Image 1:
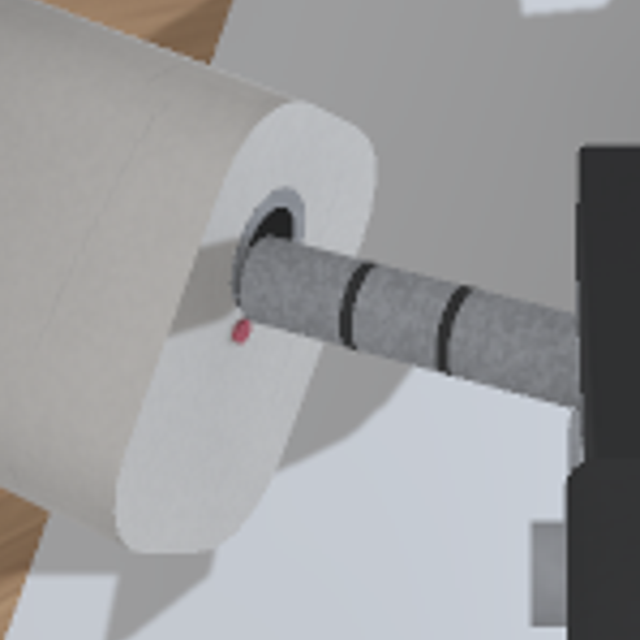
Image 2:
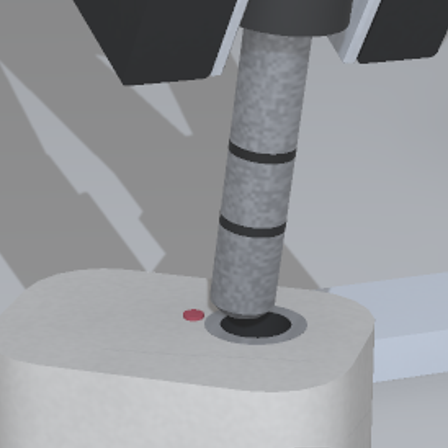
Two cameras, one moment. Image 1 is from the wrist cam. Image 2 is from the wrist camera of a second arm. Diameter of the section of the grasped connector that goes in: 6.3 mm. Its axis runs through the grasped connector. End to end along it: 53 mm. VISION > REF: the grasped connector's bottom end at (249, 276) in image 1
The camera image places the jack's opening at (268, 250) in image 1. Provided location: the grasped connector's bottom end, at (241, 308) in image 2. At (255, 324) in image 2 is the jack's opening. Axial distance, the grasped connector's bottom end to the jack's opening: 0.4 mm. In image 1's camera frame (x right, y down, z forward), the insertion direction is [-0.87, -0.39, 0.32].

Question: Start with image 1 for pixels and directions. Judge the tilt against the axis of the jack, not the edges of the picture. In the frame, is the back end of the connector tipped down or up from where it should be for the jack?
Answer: up
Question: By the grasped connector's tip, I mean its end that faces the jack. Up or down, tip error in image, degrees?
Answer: Down 7°
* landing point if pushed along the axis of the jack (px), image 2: (241, 312)
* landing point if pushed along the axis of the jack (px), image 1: (244, 274)
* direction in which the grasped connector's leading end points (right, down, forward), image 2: [-0.12, 0.91, 0.40]
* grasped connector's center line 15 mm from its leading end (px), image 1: (435, 324)
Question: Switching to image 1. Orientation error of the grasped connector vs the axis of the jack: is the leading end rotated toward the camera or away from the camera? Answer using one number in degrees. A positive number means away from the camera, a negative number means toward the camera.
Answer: -1
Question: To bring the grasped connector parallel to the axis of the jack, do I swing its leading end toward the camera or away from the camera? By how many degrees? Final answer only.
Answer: away, 1°
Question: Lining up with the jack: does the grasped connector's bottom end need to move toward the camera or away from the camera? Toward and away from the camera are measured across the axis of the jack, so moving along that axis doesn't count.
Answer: away
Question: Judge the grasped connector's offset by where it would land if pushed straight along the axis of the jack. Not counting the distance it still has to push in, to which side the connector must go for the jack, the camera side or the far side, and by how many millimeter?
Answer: To the far side, 2.2 mm.
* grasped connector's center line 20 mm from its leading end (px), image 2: (266, 116)
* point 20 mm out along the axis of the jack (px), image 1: (503, 347)
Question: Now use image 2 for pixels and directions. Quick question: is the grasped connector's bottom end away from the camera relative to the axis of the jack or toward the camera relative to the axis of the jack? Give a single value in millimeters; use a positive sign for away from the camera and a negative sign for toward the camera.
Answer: 2.8
